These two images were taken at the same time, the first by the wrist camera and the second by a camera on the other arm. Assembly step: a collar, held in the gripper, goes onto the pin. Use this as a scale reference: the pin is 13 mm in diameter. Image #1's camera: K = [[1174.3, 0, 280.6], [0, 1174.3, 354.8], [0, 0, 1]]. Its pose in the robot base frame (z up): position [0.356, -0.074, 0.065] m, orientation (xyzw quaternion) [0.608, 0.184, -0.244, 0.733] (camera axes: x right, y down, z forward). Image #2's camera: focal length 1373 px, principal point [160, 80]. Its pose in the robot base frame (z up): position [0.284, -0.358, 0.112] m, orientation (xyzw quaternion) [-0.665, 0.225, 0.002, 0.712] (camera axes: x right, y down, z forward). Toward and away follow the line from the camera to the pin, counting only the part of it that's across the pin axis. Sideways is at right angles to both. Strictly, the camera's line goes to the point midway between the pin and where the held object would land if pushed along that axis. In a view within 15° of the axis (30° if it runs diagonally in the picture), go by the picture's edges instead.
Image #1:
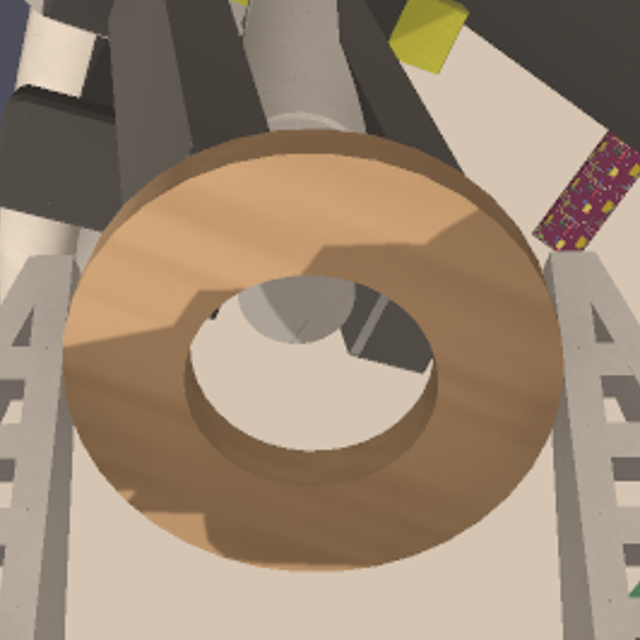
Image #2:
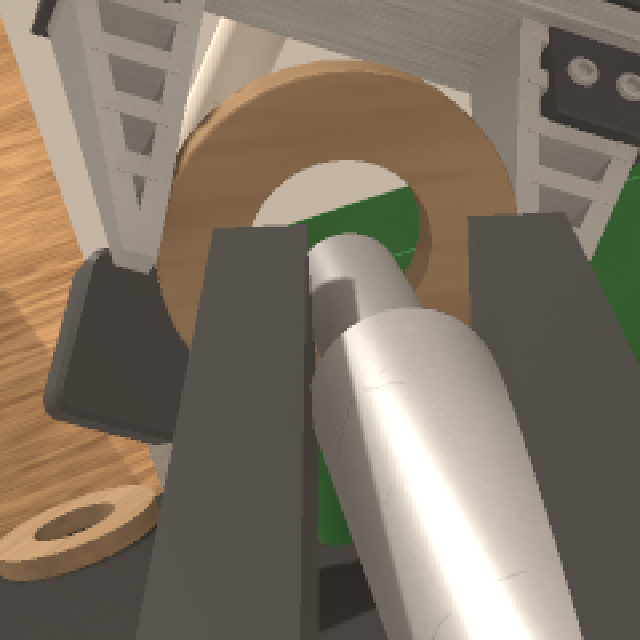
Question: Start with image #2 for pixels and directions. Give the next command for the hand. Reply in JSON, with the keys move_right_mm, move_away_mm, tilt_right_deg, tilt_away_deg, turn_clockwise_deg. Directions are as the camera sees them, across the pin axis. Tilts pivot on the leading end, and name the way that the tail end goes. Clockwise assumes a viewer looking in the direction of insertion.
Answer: {"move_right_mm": -1.2, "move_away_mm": -1.2, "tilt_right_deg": 1, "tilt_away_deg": 1, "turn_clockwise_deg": 0}
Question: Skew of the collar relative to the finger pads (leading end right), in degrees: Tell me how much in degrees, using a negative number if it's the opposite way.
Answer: 1
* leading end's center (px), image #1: [311, 353]
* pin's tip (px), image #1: [296, 294]
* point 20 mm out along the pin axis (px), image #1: [294, 397]
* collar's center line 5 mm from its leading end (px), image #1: [310, 381]
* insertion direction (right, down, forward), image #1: [0.02, -0.54, 0.84]
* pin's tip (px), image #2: [346, 282]
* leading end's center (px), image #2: [340, 249]
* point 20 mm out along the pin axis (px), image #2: [317, 224]
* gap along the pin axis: 12 mm
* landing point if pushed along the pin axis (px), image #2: [359, 285]
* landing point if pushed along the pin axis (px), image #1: [311, 294]
